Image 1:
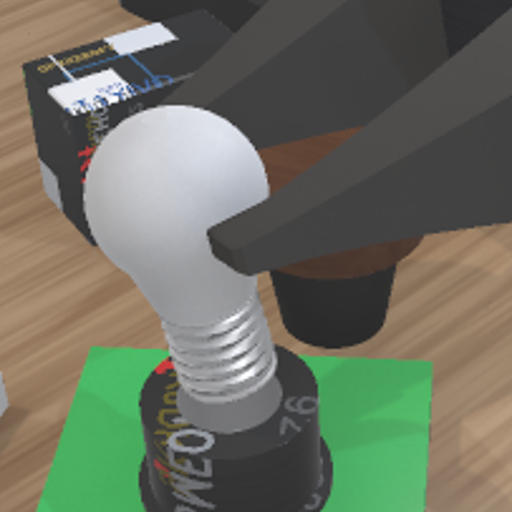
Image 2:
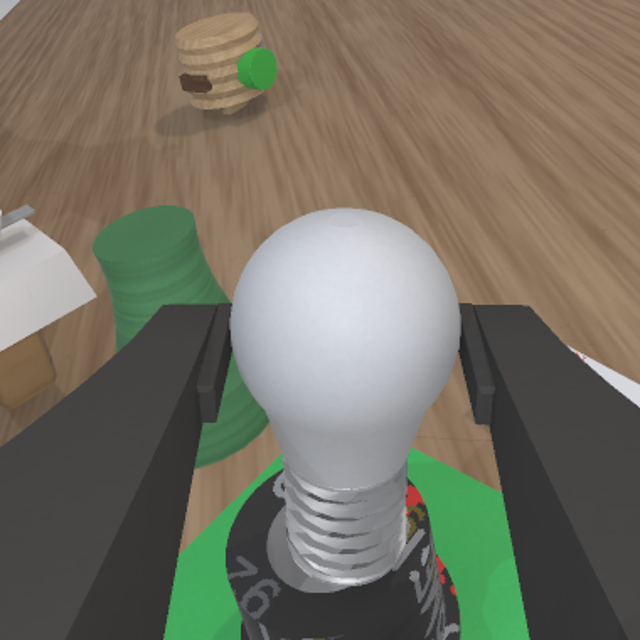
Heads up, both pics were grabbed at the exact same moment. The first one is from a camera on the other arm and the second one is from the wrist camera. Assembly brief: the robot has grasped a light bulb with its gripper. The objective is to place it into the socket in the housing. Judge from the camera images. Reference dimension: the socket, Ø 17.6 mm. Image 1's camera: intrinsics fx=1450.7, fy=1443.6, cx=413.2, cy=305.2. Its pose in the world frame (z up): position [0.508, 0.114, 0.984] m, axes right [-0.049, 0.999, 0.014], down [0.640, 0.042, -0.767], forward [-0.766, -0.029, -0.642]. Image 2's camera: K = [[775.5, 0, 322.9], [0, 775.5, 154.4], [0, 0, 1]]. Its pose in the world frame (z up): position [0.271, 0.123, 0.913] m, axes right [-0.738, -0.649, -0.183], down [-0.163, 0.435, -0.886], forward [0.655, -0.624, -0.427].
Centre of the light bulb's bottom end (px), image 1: [229, 374]
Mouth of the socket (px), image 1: [229, 395]
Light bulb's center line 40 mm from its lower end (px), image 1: [169, 169]
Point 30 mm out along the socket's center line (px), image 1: [215, 254]
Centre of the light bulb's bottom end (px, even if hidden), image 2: [345, 537]
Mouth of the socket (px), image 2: [326, 534]
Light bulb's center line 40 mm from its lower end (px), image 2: [344, 287]
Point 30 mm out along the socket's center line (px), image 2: [284, 374]
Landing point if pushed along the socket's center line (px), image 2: [347, 545]
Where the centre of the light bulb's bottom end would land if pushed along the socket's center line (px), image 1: [230, 381]

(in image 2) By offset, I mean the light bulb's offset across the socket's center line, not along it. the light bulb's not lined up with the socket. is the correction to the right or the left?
to the left

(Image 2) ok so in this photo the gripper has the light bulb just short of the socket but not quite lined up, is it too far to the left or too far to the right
too far to the right

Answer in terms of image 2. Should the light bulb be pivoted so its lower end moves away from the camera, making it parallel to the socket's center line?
Yes

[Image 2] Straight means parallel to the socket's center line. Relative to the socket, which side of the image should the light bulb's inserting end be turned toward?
Right

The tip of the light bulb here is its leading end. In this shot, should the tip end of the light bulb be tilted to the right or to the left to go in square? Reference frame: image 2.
It should be tilted to the right.

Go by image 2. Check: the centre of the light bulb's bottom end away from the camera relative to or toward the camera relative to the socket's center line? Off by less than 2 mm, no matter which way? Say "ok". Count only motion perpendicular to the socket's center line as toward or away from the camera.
Toward

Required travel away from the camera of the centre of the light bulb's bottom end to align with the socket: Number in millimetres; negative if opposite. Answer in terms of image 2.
2.6
